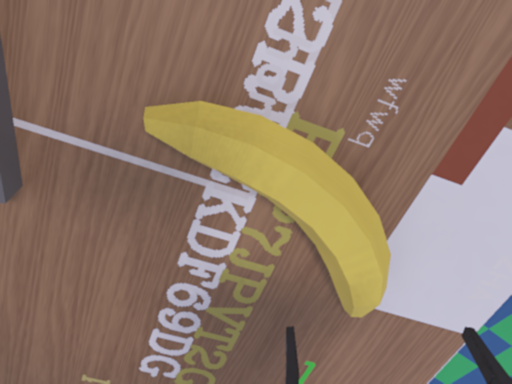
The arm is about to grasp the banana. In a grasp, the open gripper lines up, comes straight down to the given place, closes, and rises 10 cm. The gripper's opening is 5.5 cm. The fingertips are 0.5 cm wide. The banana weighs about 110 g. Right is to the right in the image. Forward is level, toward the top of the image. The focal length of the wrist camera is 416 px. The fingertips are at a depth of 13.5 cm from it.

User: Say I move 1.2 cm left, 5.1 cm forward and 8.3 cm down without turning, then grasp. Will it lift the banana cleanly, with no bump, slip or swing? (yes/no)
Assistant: no

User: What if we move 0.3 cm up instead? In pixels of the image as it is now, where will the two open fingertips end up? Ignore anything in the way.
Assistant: (294, 338) and (467, 339)

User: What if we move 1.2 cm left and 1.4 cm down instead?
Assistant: (256, 299) and (412, 300)
